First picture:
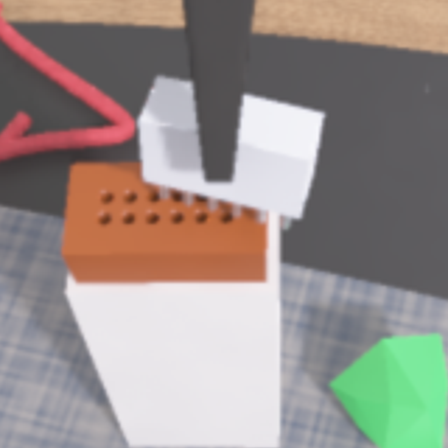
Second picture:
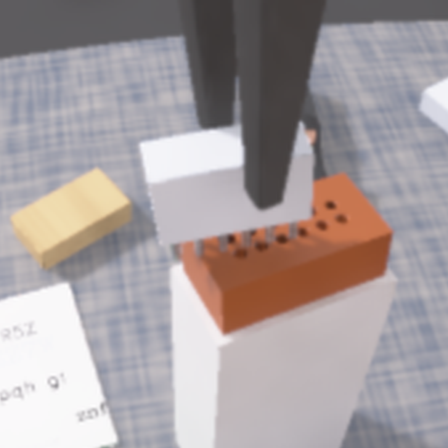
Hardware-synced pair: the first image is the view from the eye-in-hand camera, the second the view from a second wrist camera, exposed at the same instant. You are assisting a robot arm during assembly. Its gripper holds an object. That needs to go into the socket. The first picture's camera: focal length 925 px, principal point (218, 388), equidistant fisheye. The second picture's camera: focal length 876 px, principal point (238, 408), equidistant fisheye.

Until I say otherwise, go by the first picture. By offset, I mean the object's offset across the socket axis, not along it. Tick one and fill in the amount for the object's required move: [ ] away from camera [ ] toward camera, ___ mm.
Away from camera, 3 mm

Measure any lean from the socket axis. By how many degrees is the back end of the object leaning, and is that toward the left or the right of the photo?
5°, toward the right.

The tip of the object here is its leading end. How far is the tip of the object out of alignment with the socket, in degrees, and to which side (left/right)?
5 degrees, left

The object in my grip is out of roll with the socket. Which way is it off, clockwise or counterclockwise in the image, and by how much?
Clockwise, by 14°.

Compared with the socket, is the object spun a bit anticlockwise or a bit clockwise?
clockwise

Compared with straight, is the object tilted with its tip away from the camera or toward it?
It's tilted with its tip toward the camera.

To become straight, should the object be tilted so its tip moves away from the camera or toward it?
It should be tilted so its tip moves away from the camera.

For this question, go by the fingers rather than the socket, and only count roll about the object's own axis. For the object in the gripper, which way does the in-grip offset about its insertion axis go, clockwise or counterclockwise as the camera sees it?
clockwise
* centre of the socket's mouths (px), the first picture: (165, 206)
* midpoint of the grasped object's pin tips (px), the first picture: (227, 200)
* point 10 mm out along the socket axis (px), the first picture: (159, 182)
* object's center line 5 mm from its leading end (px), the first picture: (228, 186)
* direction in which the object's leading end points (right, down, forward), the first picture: [-0.02, 0.38, 0.93]
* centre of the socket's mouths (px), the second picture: (287, 227)
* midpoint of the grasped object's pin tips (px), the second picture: (232, 236)
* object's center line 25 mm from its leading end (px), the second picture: (226, 156)
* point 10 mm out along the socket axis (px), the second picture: (288, 194)
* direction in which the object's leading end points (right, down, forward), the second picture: [0.04, 0.46, 0.89]
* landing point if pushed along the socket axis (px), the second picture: (232, 245)
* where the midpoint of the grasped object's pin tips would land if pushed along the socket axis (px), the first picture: (228, 206)

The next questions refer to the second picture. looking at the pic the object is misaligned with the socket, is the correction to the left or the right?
to the right

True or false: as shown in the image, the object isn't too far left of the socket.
False
